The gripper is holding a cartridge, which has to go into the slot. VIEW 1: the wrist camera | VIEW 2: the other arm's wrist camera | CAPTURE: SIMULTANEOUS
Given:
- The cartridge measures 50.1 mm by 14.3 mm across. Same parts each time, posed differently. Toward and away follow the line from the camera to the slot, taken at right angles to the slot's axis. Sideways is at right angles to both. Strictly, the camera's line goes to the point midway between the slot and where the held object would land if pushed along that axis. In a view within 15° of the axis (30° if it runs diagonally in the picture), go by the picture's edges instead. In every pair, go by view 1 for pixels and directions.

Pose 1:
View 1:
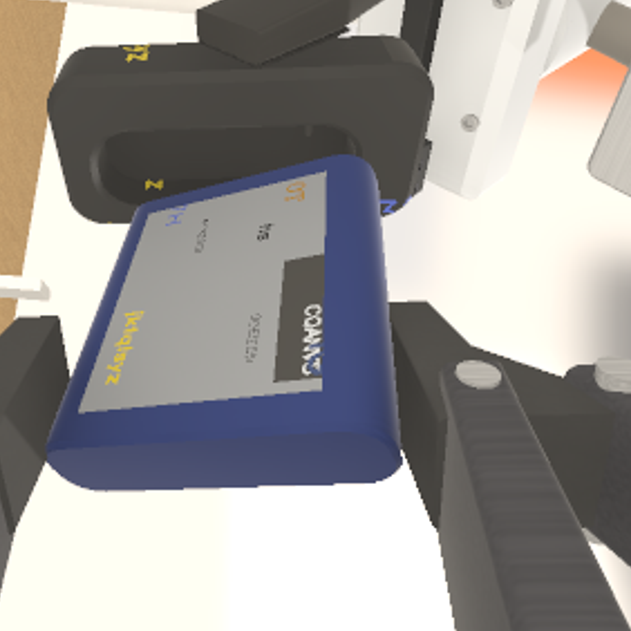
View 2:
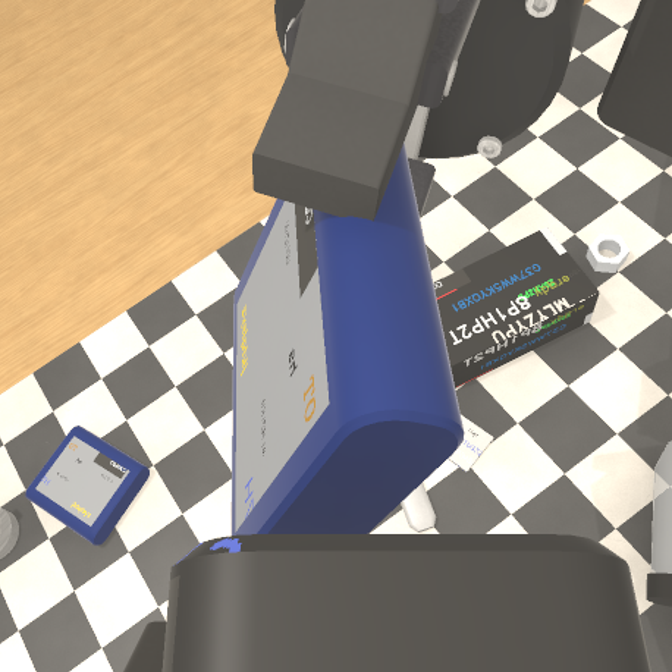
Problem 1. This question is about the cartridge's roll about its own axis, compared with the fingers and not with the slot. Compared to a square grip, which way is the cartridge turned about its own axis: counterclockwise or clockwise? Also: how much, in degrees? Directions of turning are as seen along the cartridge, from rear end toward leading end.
counterclockwise, 19°
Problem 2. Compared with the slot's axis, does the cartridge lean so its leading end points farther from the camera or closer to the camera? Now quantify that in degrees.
closer, 3°
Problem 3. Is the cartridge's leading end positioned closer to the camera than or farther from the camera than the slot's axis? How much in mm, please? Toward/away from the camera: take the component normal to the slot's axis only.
farther, 0.9 mm
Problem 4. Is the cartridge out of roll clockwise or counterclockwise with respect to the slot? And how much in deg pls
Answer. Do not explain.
counterclockwise, 21°
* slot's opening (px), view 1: x=225, y=171
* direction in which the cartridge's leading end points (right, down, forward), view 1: [0.16, -0.66, 0.73]

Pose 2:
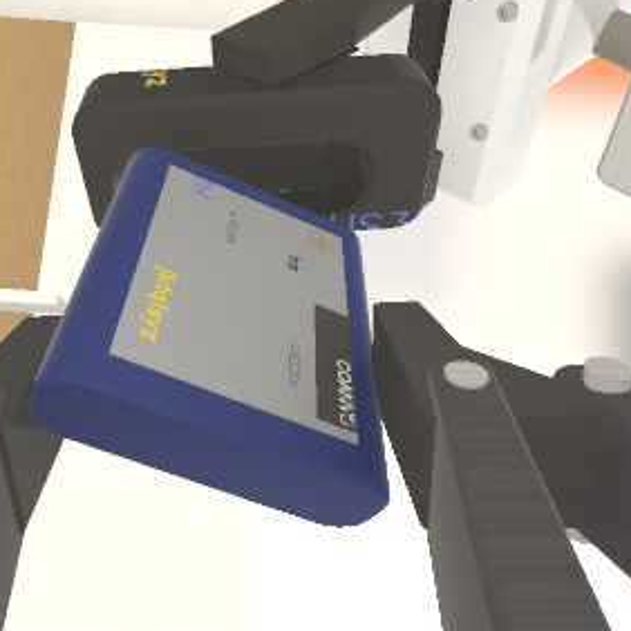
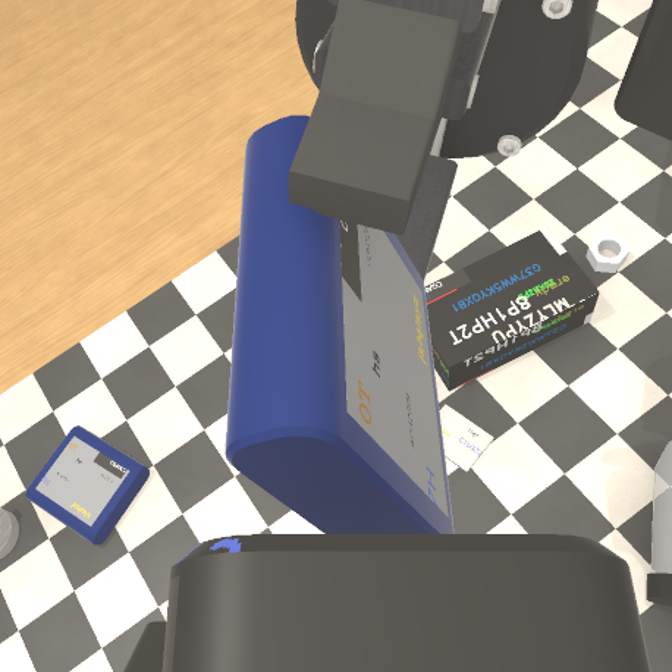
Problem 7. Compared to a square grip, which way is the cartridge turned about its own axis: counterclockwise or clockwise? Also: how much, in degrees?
clockwise, 28°
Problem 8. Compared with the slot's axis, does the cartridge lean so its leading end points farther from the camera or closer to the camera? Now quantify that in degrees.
0°
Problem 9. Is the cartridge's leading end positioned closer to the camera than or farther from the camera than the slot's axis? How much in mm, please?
closer, 2.8 mm
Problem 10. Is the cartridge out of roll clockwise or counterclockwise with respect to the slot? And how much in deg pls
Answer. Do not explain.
clockwise, 28°
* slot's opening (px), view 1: x=242, y=187
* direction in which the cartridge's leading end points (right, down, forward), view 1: [0.13, -0.62, 0.78]

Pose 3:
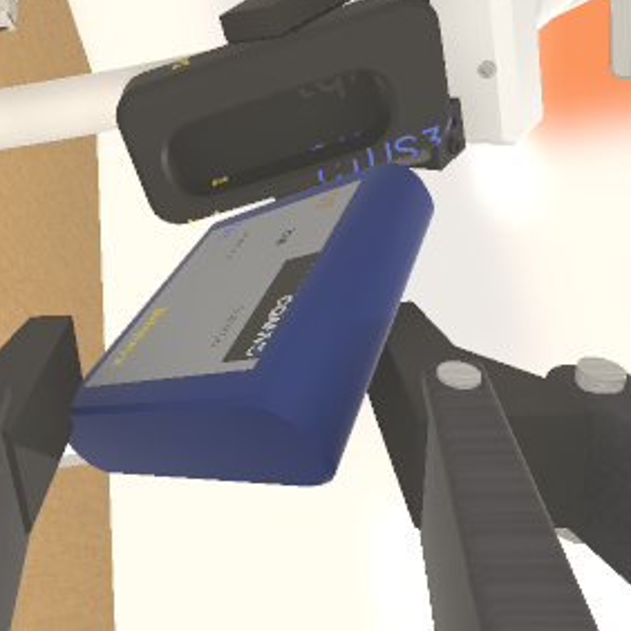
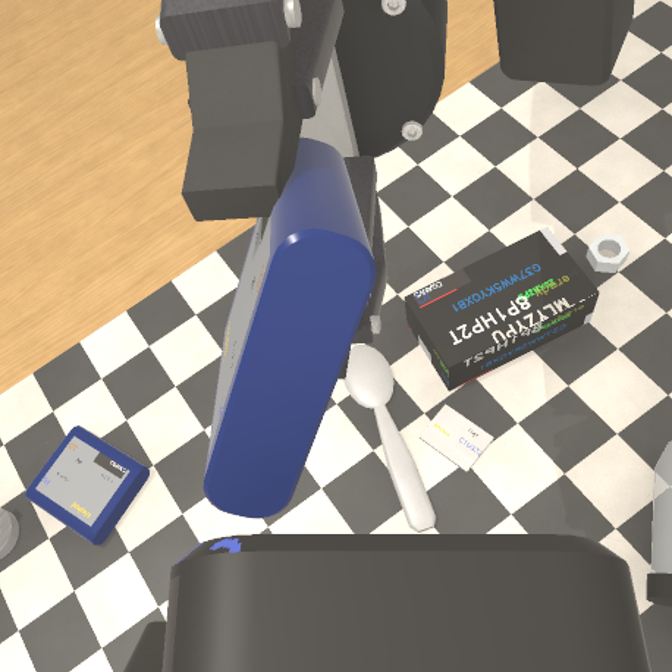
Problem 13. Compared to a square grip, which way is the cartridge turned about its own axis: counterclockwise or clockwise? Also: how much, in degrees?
counterclockwise, 33°
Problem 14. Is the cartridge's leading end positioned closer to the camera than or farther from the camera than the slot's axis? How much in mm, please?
farther, 7.1 mm
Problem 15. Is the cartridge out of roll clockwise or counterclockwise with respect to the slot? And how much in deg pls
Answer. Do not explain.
counterclockwise, 18°
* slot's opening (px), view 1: x=278, y=138
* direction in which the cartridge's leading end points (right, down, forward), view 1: [0.47, -0.55, 0.69]

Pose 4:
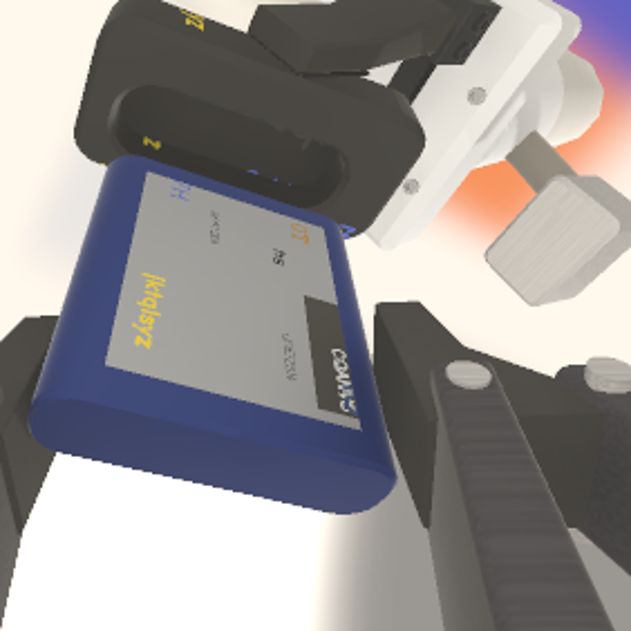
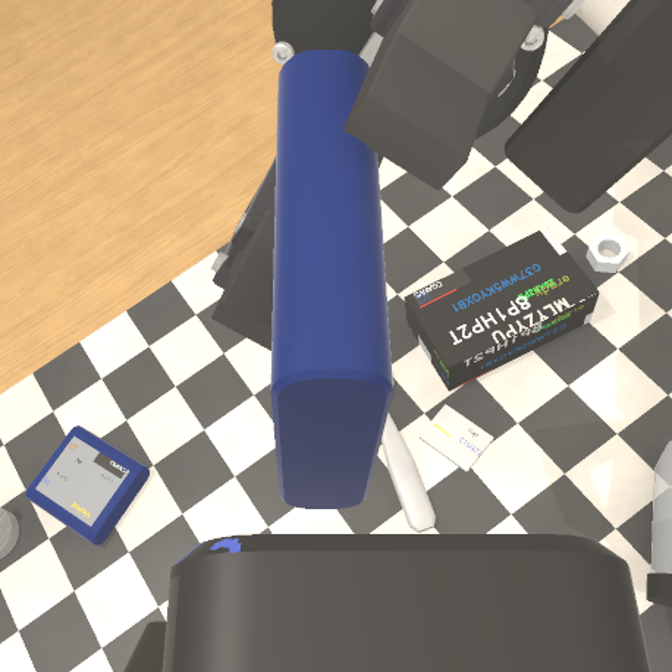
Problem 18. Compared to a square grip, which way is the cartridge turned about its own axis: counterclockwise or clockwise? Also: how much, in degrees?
clockwise, 25°
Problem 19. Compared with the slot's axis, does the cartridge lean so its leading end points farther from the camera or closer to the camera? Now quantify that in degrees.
0°
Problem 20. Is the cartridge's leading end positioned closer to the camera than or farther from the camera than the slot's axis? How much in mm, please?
farther, 0.5 mm
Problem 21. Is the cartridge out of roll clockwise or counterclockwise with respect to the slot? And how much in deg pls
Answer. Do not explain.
0°
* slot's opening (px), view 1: x=231, y=153
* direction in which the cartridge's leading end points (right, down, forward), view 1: [0.04, -0.62, 0.79]

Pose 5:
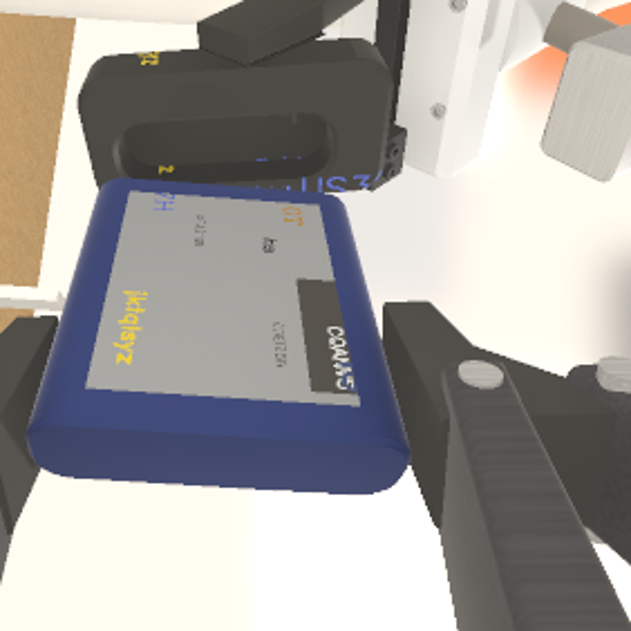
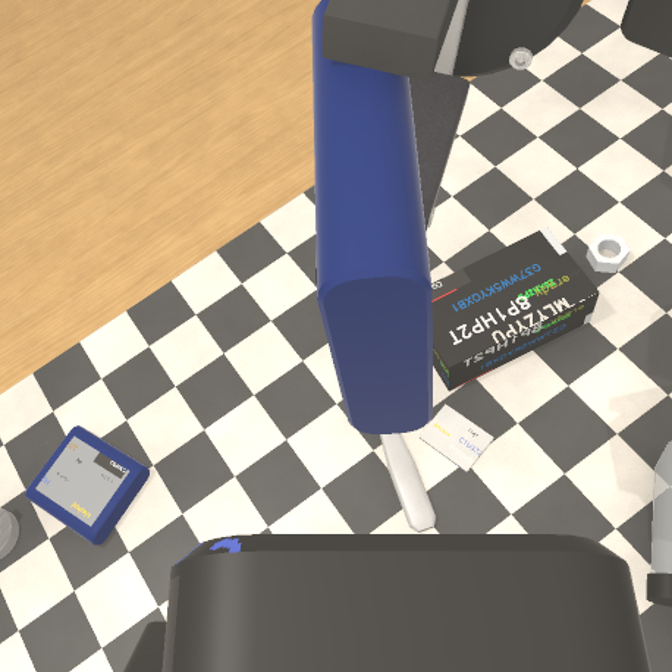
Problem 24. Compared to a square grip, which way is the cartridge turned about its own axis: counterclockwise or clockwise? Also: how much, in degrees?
clockwise, 9°
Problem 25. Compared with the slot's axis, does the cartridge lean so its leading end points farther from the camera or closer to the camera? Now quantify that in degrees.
0°
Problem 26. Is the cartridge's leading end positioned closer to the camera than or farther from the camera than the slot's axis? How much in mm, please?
closer, 7.5 mm
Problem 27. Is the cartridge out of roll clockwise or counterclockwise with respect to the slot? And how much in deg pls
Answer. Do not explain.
clockwise, 9°
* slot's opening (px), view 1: x=224, y=154
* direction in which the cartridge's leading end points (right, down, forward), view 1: [0.03, -0.62, 0.78]

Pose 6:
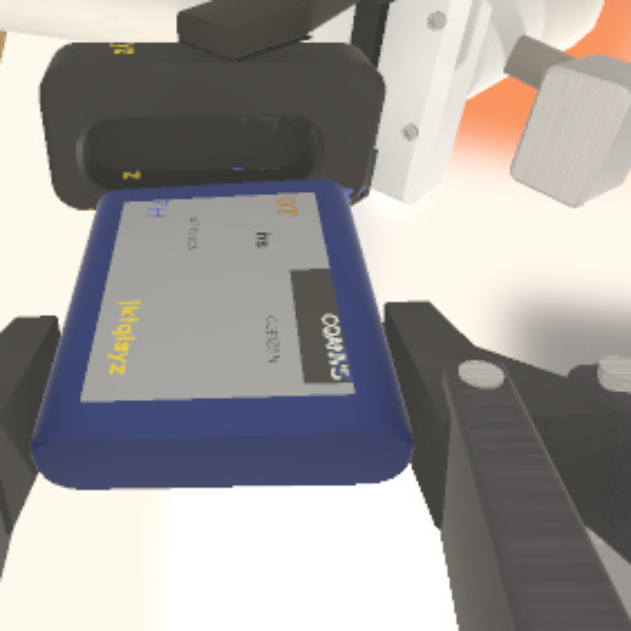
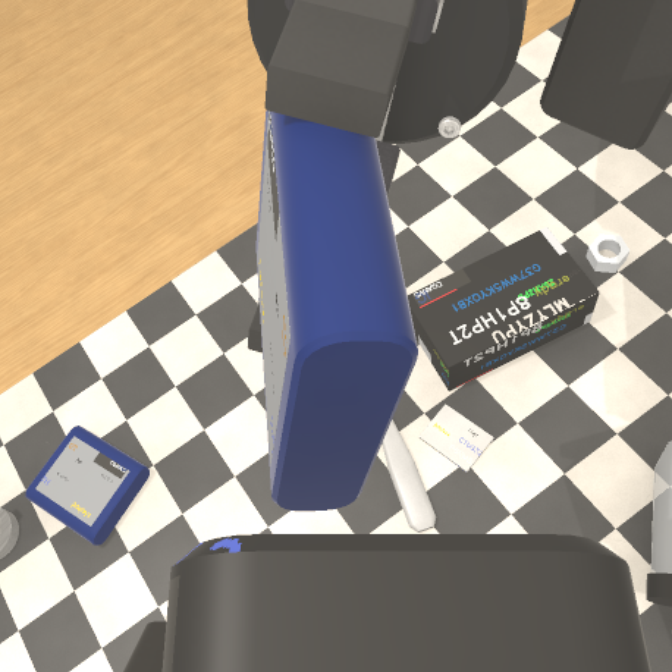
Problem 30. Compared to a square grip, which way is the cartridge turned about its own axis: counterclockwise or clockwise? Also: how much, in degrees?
0°
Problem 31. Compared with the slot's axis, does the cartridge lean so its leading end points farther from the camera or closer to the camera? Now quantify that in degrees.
closer, 4°
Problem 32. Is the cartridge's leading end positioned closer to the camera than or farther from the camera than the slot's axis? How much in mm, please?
farther, 0.5 mm
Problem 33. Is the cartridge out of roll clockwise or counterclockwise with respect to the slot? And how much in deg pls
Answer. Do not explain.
counterclockwise, 6°
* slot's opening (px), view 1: x=201, y=158
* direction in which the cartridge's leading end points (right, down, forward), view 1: [0.02, -0.63, 0.78]
